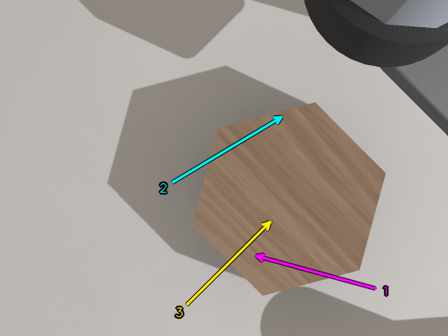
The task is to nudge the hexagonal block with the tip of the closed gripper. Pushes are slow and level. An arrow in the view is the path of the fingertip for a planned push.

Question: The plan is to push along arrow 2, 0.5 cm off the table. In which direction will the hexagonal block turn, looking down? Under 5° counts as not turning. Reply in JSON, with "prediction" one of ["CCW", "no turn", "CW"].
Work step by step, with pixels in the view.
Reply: The push goes from (172, 182) to (281, 117).
In the view, it goes mostly right.
The center of mass is at (288, 197).
The push's line passes above the center of mass.
Pushing right, above the center of mass, turns it clockwise.
Answer: {"prediction": "CW"}
